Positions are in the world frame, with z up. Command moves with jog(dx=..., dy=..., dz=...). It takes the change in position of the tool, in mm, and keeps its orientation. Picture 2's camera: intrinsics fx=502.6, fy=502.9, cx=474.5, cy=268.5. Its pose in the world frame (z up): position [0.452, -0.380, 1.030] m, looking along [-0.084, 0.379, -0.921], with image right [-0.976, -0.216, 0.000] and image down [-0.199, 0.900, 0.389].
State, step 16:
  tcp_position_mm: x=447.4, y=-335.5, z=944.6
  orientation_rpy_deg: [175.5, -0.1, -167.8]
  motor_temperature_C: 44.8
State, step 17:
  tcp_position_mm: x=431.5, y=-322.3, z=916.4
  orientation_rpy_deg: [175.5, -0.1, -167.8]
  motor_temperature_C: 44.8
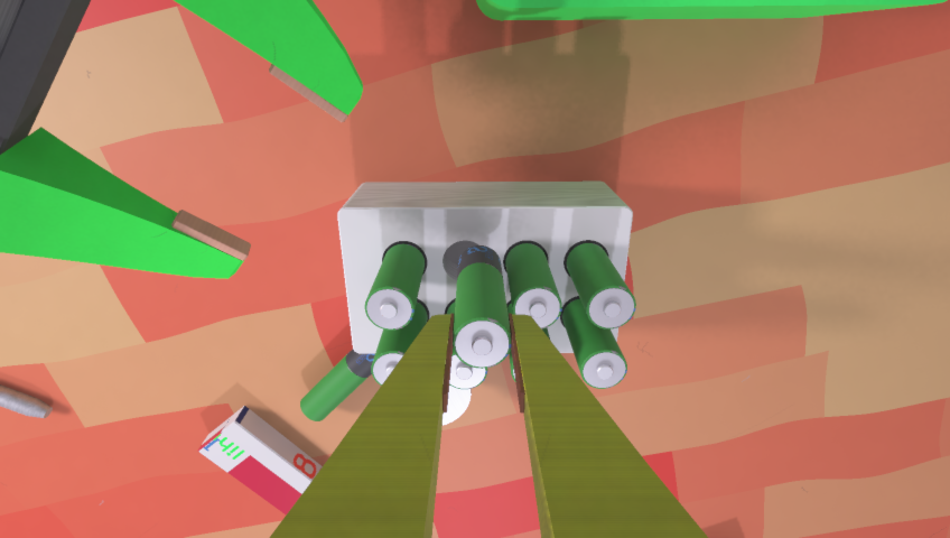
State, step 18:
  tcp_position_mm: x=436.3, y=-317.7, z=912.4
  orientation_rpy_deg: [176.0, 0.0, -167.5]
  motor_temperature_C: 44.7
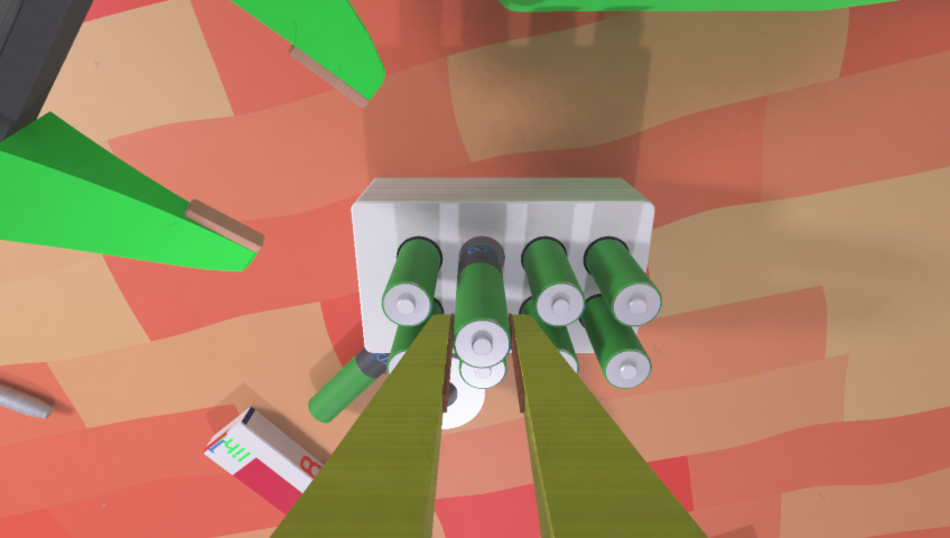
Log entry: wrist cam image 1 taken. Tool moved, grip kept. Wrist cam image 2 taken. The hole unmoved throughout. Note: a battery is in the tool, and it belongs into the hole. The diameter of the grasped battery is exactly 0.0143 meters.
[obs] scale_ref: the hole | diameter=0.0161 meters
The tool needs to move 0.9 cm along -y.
jog(dx=0.0, dy=-9.0, dz=0.0)
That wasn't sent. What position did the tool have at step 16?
x=447.4, y=-335.5, z=944.6
